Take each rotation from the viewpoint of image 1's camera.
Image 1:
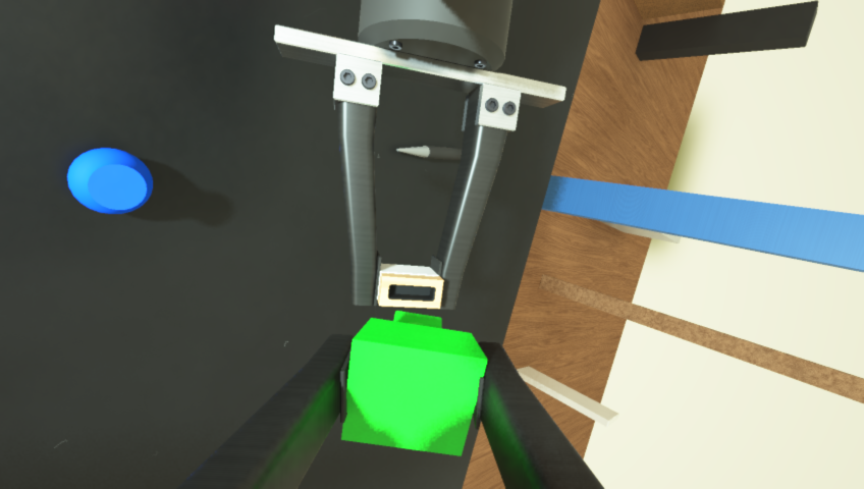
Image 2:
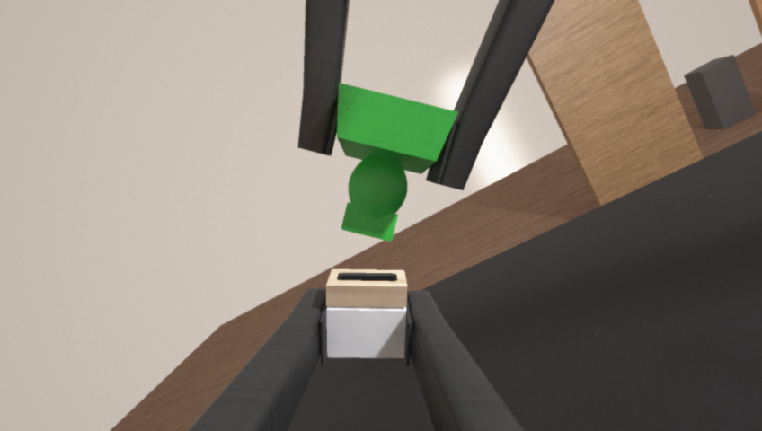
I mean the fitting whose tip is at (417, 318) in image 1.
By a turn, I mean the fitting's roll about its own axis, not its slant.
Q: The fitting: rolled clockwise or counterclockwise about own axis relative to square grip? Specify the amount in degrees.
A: Clockwise, 7°

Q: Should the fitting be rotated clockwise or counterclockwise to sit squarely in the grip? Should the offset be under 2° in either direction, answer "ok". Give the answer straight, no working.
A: Counterclockwise

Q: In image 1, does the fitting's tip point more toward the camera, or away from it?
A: Away
